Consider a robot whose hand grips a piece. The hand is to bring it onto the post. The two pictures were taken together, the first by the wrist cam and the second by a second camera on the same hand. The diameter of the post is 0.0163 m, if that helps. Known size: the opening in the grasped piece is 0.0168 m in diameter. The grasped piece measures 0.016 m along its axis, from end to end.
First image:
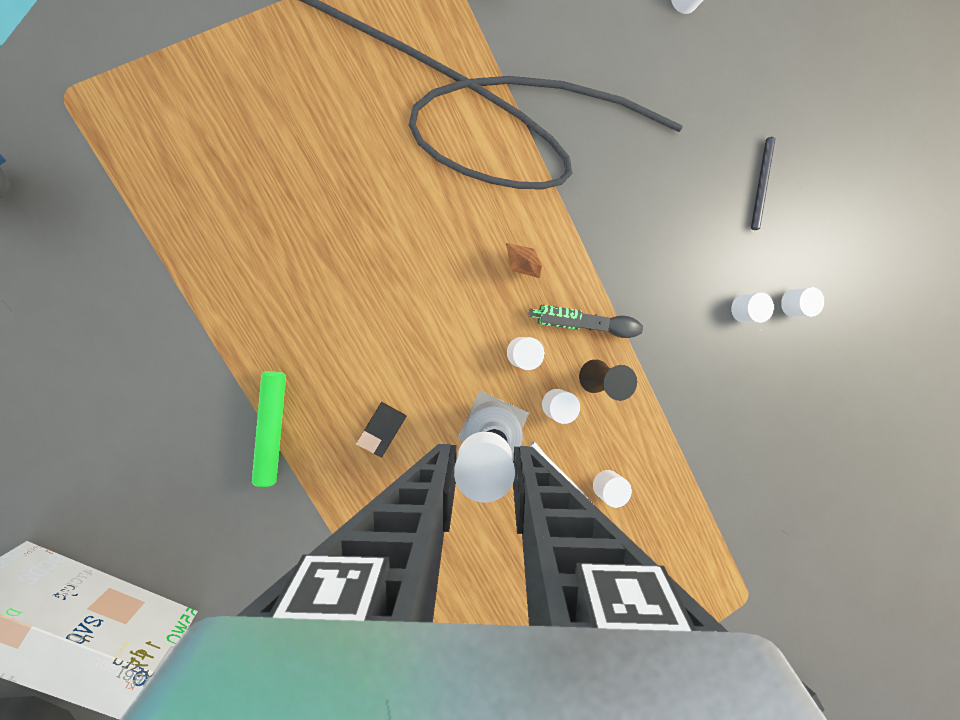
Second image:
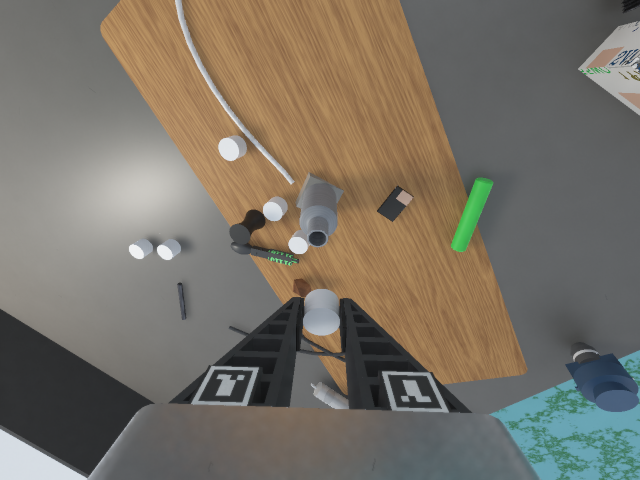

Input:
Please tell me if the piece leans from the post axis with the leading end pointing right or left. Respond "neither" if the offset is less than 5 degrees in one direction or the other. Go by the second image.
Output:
neither
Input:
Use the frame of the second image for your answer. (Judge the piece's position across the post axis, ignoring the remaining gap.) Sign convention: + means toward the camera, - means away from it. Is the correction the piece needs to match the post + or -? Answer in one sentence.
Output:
The correction is +.
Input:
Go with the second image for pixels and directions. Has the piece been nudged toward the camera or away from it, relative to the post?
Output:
Away from it
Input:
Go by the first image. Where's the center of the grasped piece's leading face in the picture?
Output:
(485, 458)
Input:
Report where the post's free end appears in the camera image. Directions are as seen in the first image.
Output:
(494, 442)
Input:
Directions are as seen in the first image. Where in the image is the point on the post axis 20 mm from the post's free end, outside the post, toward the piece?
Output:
(494, 449)
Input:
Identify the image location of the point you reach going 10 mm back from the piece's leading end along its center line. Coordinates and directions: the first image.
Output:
(484, 467)
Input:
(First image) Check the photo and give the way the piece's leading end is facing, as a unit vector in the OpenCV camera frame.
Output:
[0.02, -0.06, 1.00]
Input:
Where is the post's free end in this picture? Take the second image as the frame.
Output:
(317, 238)
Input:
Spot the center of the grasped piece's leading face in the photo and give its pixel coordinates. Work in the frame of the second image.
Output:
(321, 302)
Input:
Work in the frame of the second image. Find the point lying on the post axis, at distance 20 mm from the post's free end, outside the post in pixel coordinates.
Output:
(316, 254)
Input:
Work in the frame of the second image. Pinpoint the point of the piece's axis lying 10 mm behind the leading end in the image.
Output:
(321, 314)
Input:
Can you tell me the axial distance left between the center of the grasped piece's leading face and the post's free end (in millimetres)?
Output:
61.2
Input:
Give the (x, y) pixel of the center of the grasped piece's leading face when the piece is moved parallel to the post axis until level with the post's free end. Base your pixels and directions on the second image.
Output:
(323, 242)
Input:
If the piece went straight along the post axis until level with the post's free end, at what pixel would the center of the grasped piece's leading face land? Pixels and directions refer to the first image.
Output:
(485, 434)
